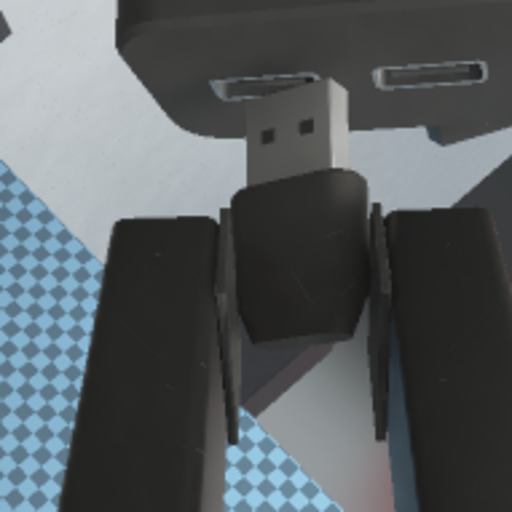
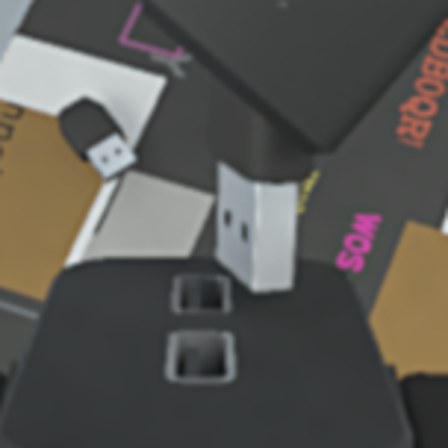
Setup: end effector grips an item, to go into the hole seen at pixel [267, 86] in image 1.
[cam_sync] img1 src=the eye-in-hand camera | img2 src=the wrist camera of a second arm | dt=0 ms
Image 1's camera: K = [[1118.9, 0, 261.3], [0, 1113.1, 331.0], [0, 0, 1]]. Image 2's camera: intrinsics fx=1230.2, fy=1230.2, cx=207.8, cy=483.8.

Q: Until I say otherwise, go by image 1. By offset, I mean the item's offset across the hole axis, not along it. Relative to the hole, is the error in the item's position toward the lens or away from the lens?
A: Toward the lens
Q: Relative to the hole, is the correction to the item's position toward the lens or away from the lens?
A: Away from the lens
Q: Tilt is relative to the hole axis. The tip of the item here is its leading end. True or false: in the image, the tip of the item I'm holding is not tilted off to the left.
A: False
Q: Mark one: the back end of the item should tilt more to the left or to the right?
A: left
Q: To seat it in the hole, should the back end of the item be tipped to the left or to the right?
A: left
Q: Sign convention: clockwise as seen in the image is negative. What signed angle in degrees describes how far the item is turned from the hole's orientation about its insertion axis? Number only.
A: 19
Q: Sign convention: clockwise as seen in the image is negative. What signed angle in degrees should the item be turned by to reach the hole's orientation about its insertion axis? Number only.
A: -19
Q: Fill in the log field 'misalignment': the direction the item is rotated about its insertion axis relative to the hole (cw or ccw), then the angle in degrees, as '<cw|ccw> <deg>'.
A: ccw 19
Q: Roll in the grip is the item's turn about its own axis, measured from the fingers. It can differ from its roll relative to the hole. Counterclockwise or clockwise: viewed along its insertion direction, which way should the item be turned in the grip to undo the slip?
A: It should be turned clockwise in the grip.
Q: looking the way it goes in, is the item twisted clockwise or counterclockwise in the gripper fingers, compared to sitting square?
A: counterclockwise
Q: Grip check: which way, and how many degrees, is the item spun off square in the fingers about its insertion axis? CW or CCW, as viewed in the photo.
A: CCW 29°
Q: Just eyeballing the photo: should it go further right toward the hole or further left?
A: It should go further left.
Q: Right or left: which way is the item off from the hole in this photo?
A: It's off to the right.
